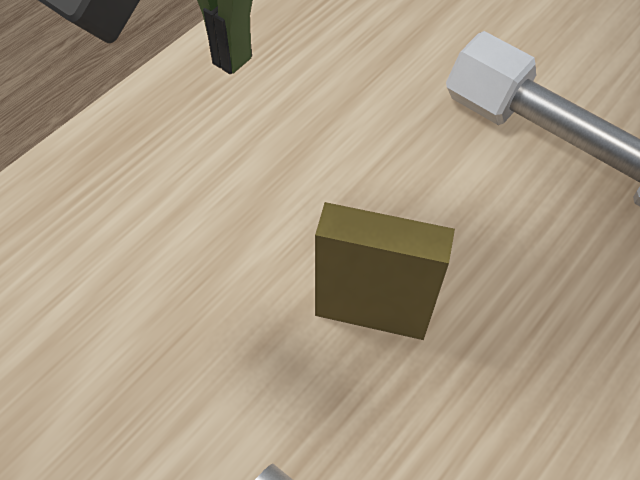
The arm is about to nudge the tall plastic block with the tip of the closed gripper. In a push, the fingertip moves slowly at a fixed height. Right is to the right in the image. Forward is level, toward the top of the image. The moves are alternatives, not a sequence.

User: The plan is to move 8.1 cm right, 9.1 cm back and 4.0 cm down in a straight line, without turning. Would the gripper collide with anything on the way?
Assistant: No

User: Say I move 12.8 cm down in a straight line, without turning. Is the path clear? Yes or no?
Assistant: Yes

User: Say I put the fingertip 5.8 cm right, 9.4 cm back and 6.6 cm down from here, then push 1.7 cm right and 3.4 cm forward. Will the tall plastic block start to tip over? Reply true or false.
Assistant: true

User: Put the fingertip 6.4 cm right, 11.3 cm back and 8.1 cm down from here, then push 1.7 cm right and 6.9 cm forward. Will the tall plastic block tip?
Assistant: Yes.
